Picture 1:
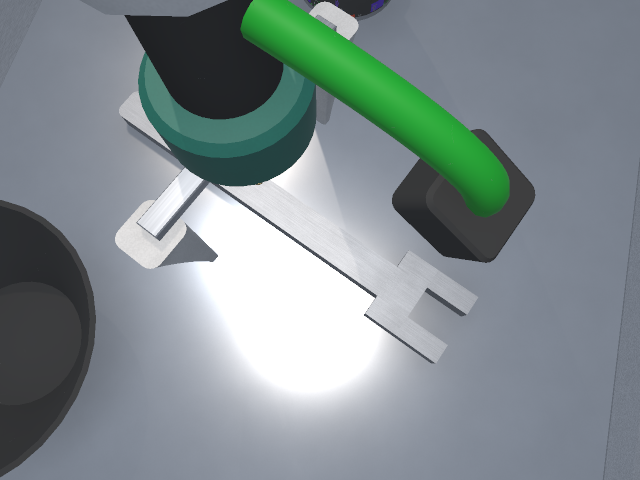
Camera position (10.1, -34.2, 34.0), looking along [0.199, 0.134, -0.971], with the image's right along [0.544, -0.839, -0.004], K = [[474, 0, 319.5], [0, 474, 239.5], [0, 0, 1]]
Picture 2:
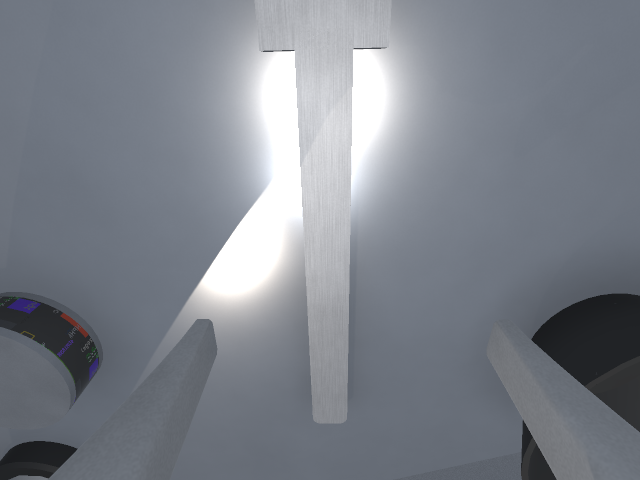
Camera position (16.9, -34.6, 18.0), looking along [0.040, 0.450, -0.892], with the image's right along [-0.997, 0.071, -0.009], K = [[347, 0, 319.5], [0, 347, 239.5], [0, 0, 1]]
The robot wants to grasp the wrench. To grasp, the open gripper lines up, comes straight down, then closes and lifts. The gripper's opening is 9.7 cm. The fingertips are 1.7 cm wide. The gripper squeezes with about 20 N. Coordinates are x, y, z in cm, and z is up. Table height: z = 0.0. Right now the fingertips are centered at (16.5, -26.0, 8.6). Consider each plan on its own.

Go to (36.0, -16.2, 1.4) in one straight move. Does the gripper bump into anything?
Yes

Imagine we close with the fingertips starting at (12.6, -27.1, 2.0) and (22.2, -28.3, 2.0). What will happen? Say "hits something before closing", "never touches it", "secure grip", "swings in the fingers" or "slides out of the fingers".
never touches it

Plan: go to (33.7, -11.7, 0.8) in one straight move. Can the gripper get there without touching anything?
No.

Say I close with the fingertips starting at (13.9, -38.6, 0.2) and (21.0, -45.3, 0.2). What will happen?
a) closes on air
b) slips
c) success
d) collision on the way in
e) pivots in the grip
d

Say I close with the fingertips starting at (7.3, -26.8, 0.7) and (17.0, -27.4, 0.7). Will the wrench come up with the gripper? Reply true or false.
false

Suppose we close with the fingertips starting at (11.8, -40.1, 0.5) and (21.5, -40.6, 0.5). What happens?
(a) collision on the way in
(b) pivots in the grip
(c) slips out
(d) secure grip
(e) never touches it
b

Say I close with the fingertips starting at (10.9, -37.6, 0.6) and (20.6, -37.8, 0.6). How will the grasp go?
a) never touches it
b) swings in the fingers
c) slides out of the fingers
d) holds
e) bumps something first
b

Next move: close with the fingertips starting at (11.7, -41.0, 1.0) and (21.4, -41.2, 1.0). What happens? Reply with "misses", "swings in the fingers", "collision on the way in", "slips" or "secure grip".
swings in the fingers
